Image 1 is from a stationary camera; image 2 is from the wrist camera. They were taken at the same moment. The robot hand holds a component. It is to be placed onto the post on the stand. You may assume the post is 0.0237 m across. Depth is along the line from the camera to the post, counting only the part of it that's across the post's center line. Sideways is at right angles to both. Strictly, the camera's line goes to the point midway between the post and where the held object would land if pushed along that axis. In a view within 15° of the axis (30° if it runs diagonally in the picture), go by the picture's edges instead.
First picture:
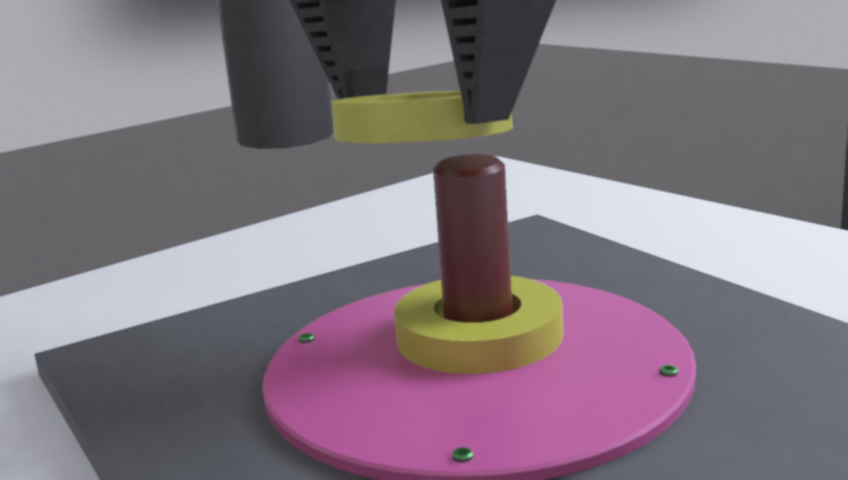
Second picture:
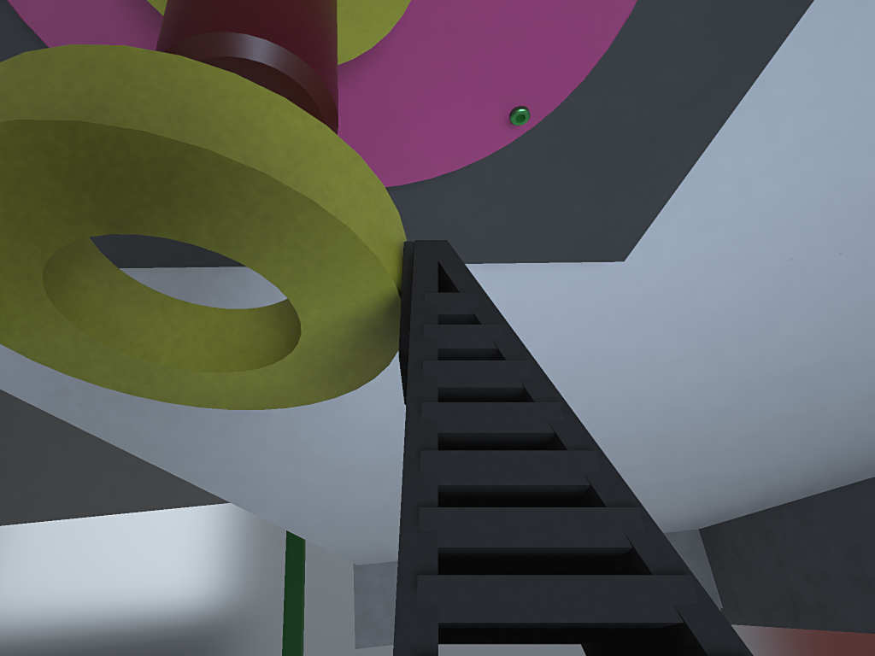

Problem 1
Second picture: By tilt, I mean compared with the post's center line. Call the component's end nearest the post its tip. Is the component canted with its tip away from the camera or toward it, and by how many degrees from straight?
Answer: Tip away from the camera, 3°

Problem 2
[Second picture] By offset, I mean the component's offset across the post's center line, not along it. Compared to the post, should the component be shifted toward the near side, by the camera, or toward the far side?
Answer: Toward the near side, 13.4 mm.

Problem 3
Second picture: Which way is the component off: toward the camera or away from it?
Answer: Away from the camera, 13.4 mm.

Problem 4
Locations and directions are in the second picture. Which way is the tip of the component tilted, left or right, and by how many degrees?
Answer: Right, 7 degrees
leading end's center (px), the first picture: (423, 133)
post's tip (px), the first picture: (468, 162)
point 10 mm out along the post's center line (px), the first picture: (466, 131)
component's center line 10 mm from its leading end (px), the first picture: (421, 101)
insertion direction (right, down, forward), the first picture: [0.08, 0.94, 0.32]
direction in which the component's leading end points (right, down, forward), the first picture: [0.06, 0.98, 0.19]
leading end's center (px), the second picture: (203, 246)
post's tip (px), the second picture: (247, 127)
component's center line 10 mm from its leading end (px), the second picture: (184, 304)
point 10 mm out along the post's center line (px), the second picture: (241, 184)
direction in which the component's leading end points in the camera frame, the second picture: [0.00, -0.83, 0.55]
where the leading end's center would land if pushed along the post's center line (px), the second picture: (211, 189)
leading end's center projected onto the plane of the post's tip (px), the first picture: (425, 165)
